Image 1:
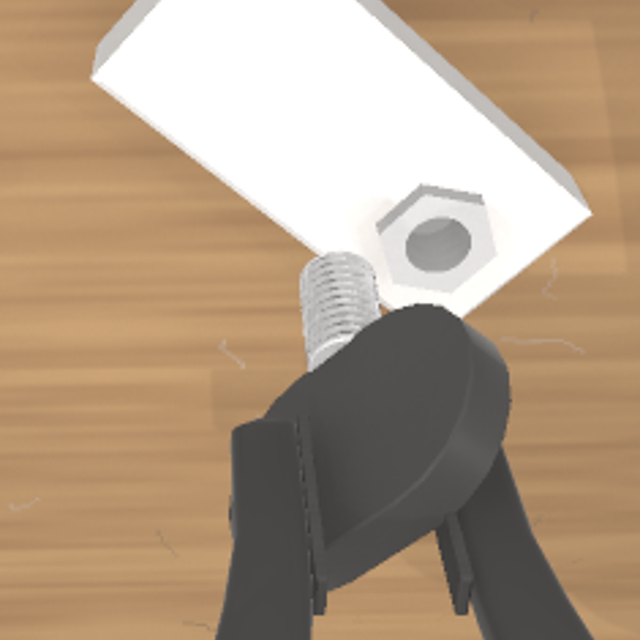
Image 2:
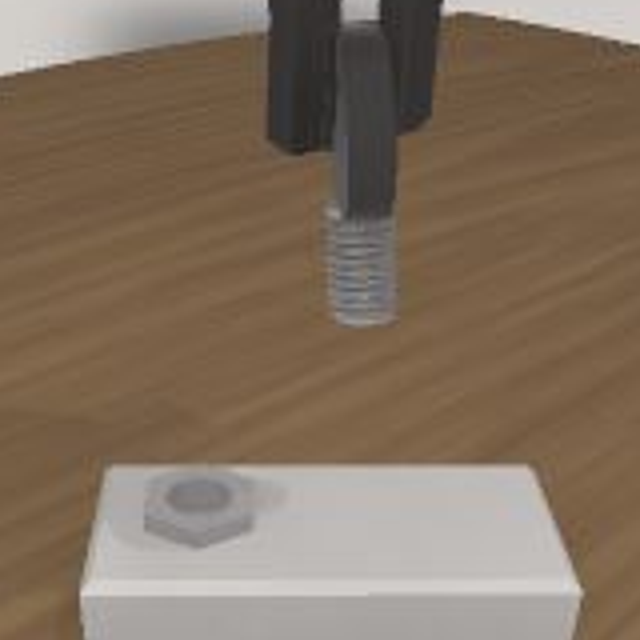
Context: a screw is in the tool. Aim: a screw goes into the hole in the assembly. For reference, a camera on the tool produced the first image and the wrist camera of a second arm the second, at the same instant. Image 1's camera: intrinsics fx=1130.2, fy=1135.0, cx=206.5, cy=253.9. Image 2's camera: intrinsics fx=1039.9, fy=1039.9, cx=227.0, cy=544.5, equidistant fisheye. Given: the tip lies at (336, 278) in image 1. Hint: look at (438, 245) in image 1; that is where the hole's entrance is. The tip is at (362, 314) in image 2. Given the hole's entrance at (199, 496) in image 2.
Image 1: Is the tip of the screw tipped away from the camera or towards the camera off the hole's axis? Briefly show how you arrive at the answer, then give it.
Tip at (336, 278)
30 mm back along its center line: (360, 455)
If it were straight, that would be at (362, 437)
The difference has a component of 17.8 px away from the camera
At about 6.85 px/mm, that's 17.8 / 6.85 = 2.6 mm
Its back end leans asin(2.6 / 30) = 5° that way, so its tip points towards the camera
Answer: towards
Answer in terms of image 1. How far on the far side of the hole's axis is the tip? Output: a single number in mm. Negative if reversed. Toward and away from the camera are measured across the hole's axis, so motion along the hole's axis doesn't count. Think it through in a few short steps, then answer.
Image 1: tip at (336, 278), hole at (438, 245)
Image 2: tip at (362, 314), hole at (199, 496)
Let g be the gap along the axis, d the offset away from image 1's camera, and s the offset to the right in image 1
s ≈ -15.1 mm
In image 1 it looks 0.3 mm out along the axis: 0.57 g + 0.82 d + 0.06 s = 0.3
In image 2 it looks 25.5 mm out along the axis: 0.83 g + 0.32 d - 0.45 s = 25.5
Solving: g = 30.0 mm, d = -19.4 mm
Answer: -19.4
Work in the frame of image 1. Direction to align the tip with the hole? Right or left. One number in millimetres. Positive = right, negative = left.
+15.1
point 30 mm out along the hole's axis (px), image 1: (475, 365)
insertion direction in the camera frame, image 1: [0.00, -0.55, 0.83]
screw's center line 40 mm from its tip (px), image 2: (353, 38)
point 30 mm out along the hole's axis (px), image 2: (192, 321)
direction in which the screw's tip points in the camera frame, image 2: [0.07, 0.84, 0.53]
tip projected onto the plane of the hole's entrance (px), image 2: (353, 487)
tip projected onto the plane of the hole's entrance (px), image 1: (318, 165)
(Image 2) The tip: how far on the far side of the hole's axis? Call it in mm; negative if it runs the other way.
+3.0
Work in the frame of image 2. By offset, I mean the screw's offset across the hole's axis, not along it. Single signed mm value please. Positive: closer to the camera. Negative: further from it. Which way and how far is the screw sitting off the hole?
-3.0
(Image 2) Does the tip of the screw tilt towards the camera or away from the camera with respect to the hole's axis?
towards
